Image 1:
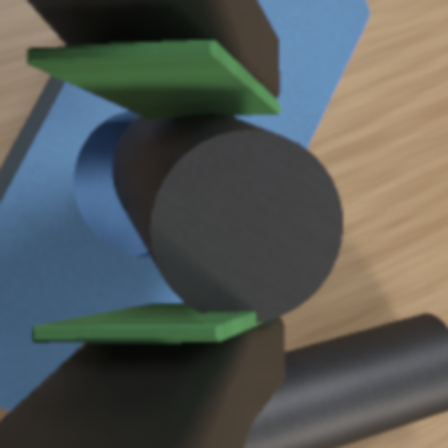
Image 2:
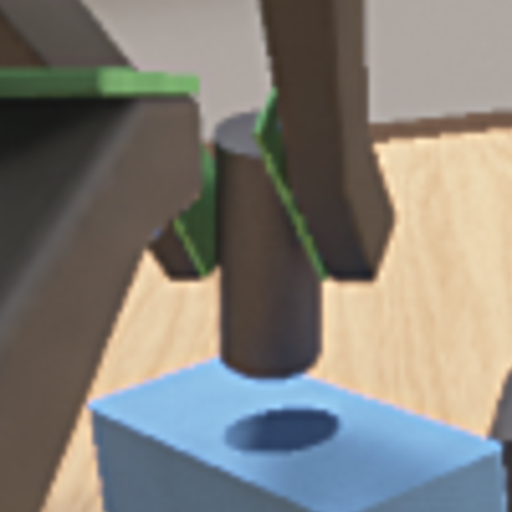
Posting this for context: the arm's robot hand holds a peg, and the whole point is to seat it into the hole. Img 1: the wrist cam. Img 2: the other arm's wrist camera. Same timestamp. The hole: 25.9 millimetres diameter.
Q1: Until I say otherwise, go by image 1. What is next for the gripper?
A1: Tilt the peg's rear end 9 degrees up in the image and 13 degrees away from the camera, pivoting on its leading end. Then slide it straight in.
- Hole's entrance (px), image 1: (148, 183)
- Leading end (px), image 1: (182, 171)
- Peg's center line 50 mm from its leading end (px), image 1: (246, 226)
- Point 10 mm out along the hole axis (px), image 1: (165, 178)
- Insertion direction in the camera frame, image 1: [-0.44, 0.00, 0.90]
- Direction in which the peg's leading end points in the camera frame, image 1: [-0.27, -0.20, 0.94]
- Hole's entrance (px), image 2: (281, 429)
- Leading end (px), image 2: (270, 352)
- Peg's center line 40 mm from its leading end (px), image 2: (268, 184)
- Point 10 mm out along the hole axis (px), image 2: (276, 385)
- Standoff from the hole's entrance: 17 mm
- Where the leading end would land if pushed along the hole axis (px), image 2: (279, 428)
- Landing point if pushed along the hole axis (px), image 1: (150, 178)
